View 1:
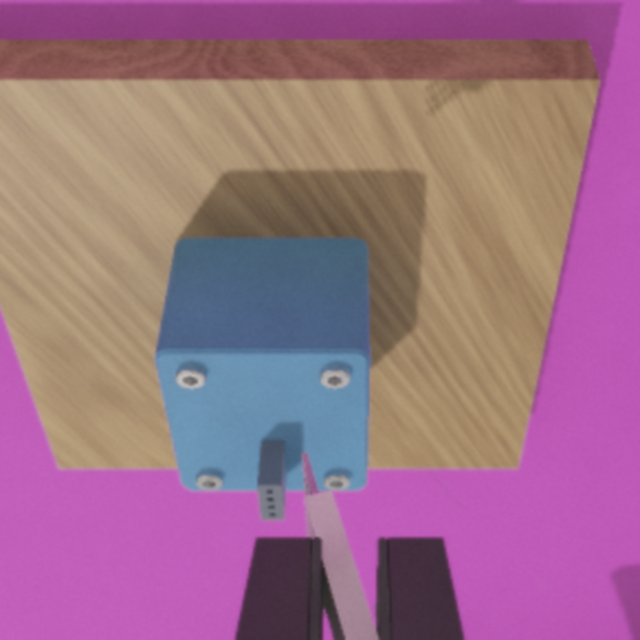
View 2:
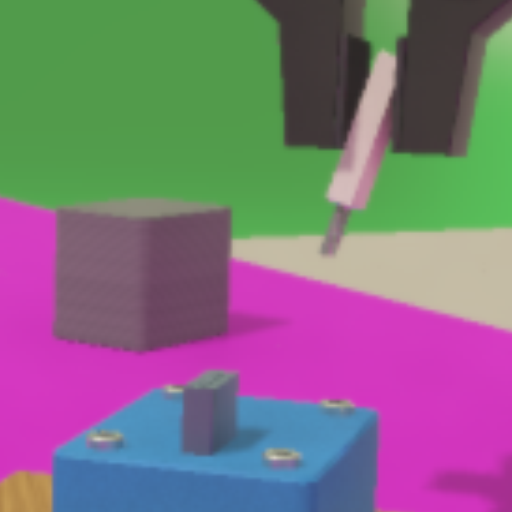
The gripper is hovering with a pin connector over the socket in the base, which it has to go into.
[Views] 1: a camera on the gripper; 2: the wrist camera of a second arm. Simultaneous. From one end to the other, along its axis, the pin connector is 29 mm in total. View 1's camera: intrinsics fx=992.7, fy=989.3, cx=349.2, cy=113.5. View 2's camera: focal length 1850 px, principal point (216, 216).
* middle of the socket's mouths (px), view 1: (271, 503)
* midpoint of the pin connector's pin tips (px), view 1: (305, 472)
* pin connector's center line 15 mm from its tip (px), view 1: (334, 570)
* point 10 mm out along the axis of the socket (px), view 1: (267, 563)
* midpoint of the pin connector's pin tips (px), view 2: (326, 255)
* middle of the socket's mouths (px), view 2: (211, 379)
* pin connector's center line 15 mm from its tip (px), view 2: (363, 154)
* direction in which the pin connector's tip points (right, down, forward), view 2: [-0.34, 0.94, 0.06]
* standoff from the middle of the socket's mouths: 12 mm
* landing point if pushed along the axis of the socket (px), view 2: (323, 342)
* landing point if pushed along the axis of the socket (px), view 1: (308, 394)
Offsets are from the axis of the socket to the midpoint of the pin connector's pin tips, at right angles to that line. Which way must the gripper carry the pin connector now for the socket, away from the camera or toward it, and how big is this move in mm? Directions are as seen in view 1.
Away from the camera, 32 mm.
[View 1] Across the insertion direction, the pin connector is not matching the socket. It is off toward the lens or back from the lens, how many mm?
Toward the lens, 32 mm.
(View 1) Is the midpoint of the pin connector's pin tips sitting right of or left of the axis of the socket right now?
right
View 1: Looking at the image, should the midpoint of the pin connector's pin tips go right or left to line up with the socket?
left
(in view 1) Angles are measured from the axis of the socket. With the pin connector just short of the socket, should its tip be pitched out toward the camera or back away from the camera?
Out toward the camera
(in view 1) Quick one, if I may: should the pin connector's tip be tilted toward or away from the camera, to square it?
Toward
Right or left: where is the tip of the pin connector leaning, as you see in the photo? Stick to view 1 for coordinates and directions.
left
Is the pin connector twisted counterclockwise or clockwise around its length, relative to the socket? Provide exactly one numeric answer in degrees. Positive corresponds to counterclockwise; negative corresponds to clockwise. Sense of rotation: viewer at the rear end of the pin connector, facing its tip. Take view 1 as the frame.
0
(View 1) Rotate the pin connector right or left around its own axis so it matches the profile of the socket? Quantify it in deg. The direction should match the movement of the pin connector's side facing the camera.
0°
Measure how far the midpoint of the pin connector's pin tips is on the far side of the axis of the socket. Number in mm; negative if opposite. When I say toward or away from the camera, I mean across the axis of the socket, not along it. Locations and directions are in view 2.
29
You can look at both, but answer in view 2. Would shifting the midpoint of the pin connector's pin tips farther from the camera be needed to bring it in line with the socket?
no
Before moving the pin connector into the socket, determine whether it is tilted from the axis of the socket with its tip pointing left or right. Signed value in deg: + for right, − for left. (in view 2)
-17
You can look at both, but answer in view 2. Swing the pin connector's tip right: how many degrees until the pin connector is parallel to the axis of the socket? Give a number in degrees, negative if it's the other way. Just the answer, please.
17
